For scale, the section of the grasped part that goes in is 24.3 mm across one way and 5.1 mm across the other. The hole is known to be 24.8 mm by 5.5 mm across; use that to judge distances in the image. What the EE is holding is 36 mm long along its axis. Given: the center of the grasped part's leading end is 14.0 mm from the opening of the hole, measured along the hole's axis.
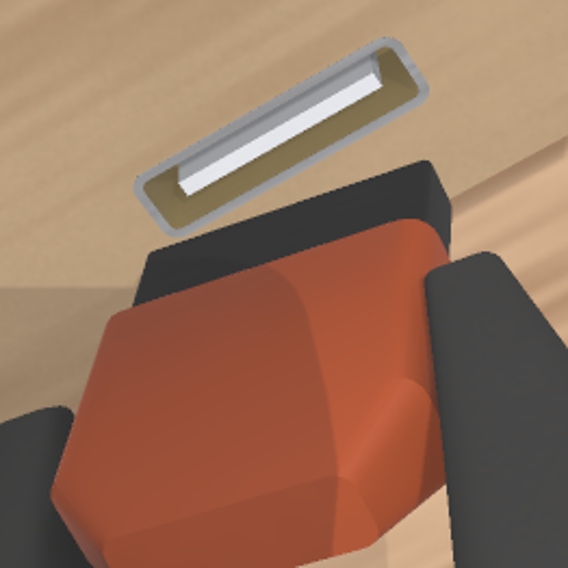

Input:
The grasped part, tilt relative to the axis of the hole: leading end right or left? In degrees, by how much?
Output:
right, 8 degrees
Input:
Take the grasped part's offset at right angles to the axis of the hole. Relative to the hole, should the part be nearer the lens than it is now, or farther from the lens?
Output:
Nearer
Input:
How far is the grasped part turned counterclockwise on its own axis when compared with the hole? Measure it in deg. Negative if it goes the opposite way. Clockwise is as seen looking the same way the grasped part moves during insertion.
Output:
-7
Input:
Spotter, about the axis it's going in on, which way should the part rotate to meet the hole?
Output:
Counterclockwise
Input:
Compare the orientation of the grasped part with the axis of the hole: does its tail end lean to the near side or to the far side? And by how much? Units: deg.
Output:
far side, 1 degree
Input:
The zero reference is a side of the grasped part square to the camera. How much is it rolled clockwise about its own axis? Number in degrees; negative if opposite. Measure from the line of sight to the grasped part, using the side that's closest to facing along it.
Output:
-33
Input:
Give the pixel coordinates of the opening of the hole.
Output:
[279, 139]
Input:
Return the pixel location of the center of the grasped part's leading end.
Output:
[297, 231]
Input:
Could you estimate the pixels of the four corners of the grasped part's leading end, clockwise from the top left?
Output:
[145, 251], [429, 156], [454, 209], [173, 301]
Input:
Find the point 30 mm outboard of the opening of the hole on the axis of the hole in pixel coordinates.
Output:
[292, 339]
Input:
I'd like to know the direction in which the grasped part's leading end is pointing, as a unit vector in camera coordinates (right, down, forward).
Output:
[0.13, -0.45, 0.89]
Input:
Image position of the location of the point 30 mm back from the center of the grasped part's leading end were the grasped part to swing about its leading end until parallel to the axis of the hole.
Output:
[315, 471]
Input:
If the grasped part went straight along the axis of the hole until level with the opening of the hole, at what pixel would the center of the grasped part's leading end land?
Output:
[291, 146]
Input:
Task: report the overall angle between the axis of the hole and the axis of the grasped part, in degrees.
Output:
8 degrees
